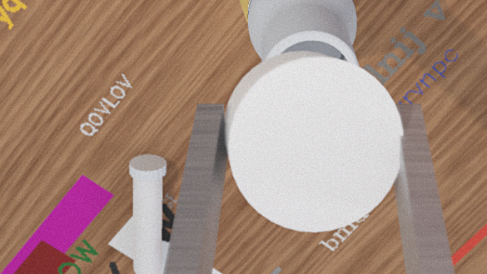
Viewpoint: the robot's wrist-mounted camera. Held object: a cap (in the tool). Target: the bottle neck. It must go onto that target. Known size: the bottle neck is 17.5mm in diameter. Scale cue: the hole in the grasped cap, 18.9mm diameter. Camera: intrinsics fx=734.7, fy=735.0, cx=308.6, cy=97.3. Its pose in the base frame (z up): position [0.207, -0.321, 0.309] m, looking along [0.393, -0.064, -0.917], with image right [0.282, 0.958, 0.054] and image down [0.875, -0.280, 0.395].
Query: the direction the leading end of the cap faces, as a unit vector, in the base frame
[0.24, -0.18, -0.95]

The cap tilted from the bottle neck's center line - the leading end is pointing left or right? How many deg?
left, 8°

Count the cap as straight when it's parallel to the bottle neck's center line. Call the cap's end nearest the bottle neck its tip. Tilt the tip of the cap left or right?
Right

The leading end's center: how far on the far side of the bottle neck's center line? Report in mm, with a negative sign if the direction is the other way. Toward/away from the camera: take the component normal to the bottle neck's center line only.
0

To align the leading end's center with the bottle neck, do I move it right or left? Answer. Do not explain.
right

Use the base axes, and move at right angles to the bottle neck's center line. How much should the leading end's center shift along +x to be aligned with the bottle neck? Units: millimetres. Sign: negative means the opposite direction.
0

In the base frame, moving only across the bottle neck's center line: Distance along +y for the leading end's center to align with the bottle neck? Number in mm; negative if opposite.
3

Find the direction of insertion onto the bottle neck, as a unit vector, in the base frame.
[0.00, 0.00, -1.00]

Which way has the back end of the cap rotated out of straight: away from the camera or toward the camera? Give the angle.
Toward the camera, 16°

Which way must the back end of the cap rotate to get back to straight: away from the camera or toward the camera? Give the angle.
Away from the camera, 16°

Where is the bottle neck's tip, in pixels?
[311, 78]

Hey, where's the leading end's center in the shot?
[300, 127]

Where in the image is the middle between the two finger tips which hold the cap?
[309, 126]

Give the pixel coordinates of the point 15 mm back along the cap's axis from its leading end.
[317, 145]

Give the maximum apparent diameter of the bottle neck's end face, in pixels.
99 px

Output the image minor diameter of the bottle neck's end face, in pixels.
91 px

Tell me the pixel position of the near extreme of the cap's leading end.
[288, 52]

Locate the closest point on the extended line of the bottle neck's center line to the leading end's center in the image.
[317, 123]

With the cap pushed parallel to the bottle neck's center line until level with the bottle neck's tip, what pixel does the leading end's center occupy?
[296, 82]
